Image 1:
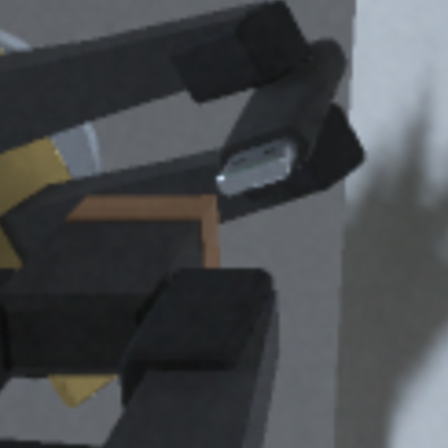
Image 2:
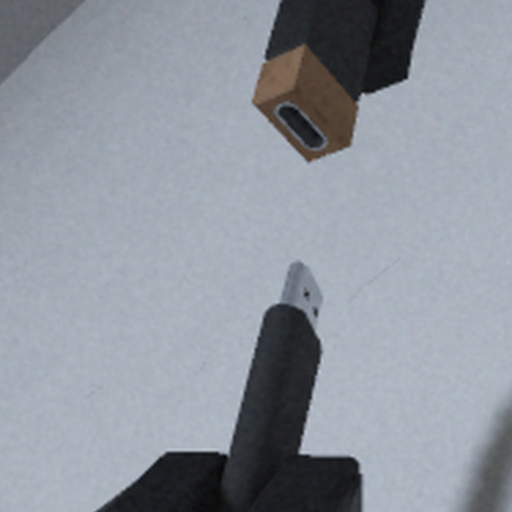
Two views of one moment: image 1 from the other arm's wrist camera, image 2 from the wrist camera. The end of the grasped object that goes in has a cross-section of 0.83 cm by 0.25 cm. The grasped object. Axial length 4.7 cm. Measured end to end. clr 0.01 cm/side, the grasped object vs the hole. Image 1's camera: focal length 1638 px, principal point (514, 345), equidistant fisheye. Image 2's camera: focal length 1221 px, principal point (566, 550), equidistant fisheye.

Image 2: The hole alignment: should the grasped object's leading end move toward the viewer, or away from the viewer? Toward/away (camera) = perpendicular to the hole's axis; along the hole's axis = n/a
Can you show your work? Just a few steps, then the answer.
Image 2: tip at (307, 280), hole at (301, 126)
Image 1: tip at (253, 177), hole at (154, 229)
Let g be the gap along the axis, d the offset away from image 2's camera, and s the offset to the right in image 2
s ≈ 4.6 mm
In image 2 it looks 18.1 mm out along the axis: 0.71 g + 0.7 d - 0.01 s = 18.1
In image 1 it looks 10.9 mm out along the axis: 0.36 g + 0.92 d - 0.13 s = 10.9
Solving: g = 21.5 mm, d = 4.1 mm
Final answer: toward

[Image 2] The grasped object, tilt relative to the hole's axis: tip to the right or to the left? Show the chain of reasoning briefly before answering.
Tip at (307, 280)
20 mm back along its center line: (271, 424)
If it were straight, that would be at (282, 421)
The difference has a component of 10.5 px to the left
At about 8.82 px/mm, that's 10.5 / 8.82 = 1.2 mm
Its tail end leans asin(1.2 / 20) = 3° that way, so its tip points to the right
Final answer: right

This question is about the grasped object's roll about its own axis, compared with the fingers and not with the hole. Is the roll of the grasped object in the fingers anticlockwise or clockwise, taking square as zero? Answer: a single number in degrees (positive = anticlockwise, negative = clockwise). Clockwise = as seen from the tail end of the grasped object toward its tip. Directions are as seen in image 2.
+7

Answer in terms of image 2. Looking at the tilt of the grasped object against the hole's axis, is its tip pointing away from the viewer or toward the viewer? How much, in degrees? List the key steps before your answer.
Tip at (307, 280)
20 mm back along its center line: (271, 424)
If it were straight, that would be at (282, 421)
The difference has a component of 6.2 px away from the viewer
At about 4.55 px/mm, that's 6.2 / 4.55 = 1.4 mm
Its tail end leans asin(1.4 / 20) = 4° that way, so its tip points toward the viewer
Final answer: toward, 4°

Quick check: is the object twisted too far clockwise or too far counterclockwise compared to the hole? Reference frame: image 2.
clockwise
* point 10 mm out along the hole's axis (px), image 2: (288, 183)
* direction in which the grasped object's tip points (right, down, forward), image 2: [0.10, -0.91, 0.39]
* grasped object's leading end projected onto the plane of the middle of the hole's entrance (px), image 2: (331, 154)
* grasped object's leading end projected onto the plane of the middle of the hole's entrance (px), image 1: (217, 234)
